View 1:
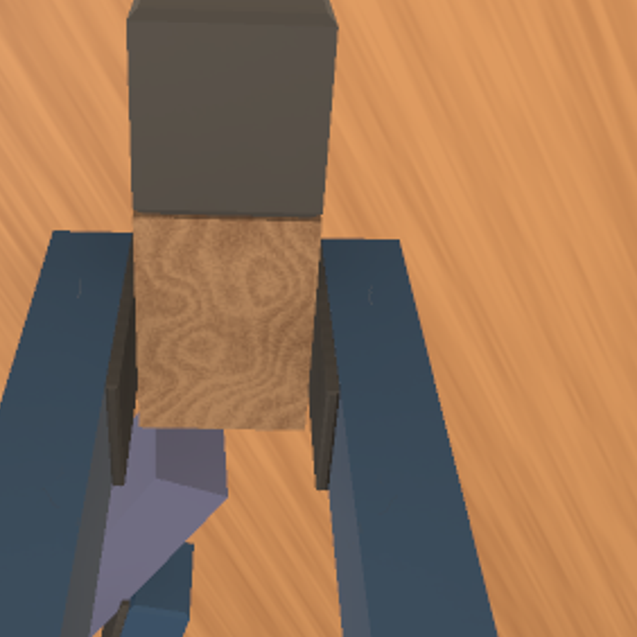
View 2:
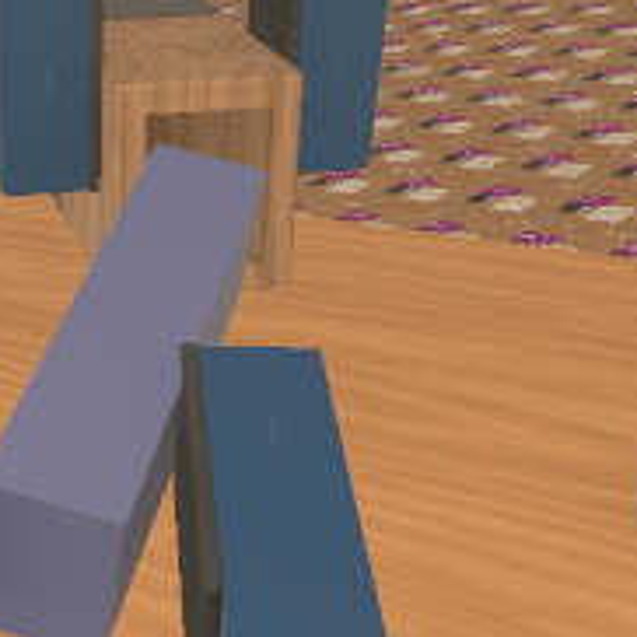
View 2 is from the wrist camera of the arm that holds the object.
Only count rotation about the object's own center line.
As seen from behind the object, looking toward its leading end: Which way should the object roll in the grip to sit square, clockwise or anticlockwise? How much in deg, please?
anticlockwise, 6 degrees
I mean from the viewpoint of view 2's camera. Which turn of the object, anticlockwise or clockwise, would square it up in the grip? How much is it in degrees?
anticlockwise, 6 degrees
